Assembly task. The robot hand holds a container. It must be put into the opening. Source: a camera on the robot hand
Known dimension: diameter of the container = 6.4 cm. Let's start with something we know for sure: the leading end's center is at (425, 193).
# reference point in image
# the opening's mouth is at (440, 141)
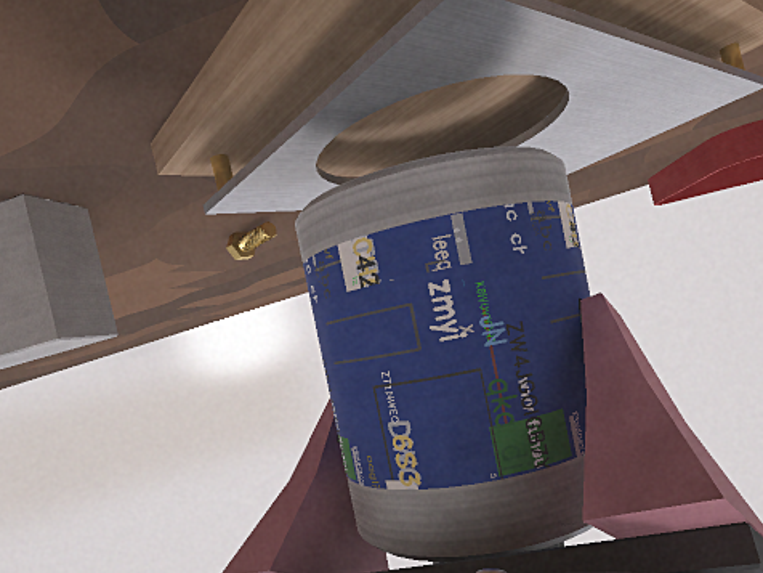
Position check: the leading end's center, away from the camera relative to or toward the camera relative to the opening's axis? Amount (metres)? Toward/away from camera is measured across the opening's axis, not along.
Toward, 0.011 m

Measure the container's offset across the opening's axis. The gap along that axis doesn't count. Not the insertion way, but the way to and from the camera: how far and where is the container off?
11 mm too close to the camera

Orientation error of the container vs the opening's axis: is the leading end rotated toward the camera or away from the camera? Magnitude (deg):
Toward, 1.2°

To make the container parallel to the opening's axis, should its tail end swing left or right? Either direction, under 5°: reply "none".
none

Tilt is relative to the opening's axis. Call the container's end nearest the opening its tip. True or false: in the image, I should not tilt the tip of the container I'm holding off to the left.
False
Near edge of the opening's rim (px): (431, 89)
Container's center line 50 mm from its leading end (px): (466, 397)
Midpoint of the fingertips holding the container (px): (455, 359)
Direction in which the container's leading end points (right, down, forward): [-0.20, -0.98, -0.02]
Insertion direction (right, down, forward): [-0.24, -0.97, 0.00]
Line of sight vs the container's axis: 77.8°

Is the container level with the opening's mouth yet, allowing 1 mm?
No
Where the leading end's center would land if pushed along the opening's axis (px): (411, 135)
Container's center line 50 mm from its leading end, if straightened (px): (475, 396)
